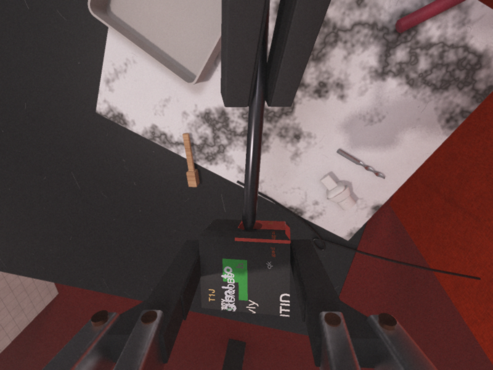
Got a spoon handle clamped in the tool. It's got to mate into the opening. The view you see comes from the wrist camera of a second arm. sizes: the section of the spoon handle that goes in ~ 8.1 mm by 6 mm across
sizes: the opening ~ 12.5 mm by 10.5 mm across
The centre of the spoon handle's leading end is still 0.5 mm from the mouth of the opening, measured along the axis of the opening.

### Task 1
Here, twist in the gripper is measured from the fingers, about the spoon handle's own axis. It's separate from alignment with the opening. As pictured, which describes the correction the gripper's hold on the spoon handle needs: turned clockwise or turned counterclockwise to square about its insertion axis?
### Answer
It needs to be turned counterclockwise.
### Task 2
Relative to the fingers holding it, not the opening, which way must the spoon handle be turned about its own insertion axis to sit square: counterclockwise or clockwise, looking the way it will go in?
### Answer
Counterclockwise
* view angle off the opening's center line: 71°
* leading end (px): (248, 227)
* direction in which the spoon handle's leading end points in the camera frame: [-0.06, 0.96, 0.26]
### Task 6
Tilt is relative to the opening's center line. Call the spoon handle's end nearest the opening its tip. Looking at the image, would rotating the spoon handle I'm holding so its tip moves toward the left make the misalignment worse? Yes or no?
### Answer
Yes
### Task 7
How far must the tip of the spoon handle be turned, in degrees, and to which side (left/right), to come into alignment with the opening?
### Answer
4 degrees, right
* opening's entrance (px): (250, 225)
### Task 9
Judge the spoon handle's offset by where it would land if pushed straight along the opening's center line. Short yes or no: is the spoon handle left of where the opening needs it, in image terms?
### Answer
Yes
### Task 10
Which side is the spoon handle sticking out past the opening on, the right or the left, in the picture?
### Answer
left
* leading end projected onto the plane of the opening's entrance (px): (248, 229)
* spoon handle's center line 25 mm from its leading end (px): (252, 173)
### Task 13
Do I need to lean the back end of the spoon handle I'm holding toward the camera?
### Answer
No.
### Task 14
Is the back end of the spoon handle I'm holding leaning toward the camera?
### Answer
Yes.
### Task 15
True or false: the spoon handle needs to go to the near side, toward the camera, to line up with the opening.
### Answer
False
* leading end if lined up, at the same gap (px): (250, 224)
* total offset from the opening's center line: 4.2 mm
